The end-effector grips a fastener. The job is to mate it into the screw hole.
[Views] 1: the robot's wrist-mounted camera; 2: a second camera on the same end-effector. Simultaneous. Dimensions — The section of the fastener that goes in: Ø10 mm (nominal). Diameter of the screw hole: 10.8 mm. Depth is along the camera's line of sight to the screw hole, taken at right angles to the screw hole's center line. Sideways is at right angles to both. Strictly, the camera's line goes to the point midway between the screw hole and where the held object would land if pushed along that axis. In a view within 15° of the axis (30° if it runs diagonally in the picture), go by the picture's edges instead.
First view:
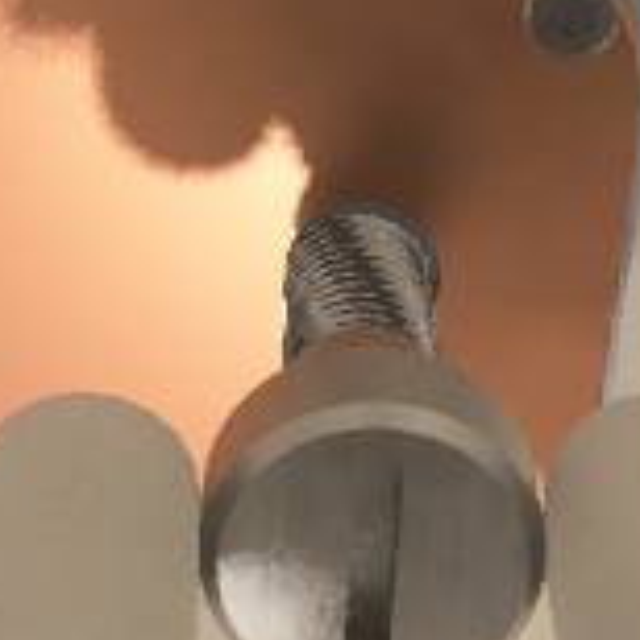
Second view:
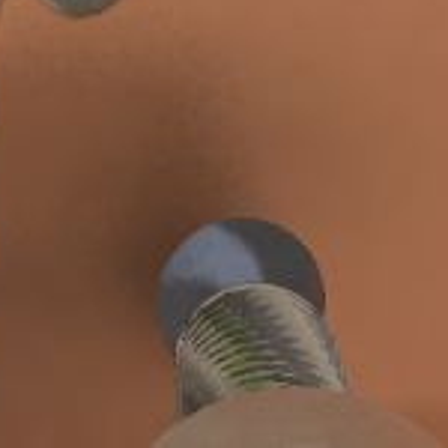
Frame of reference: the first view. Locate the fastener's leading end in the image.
(355, 277)

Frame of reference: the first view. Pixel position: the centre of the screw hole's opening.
(362, 273)

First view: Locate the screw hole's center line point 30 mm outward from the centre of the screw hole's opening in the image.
(321, 484)

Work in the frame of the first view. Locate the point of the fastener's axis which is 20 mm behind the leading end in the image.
(364, 415)

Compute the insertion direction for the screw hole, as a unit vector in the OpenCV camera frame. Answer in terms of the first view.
[0.11, -0.33, 0.94]

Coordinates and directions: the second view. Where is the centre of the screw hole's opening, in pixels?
(241, 303)

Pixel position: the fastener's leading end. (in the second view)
(255, 360)

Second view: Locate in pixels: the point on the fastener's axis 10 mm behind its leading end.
(266, 424)

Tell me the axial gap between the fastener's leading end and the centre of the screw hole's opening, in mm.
5

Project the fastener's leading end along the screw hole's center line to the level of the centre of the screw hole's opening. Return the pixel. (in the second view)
(242, 333)

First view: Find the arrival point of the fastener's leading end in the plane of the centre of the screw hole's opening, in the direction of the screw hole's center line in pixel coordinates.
(361, 248)

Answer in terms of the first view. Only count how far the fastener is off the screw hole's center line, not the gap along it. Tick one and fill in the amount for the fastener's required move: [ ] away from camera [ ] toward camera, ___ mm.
Away from camera, 2 mm

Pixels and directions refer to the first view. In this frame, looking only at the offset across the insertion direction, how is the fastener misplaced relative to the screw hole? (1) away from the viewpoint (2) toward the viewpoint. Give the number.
2

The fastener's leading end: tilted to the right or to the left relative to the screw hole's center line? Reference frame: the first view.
Left

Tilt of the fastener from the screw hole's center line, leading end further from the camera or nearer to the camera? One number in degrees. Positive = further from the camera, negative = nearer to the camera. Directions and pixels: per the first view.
1.2
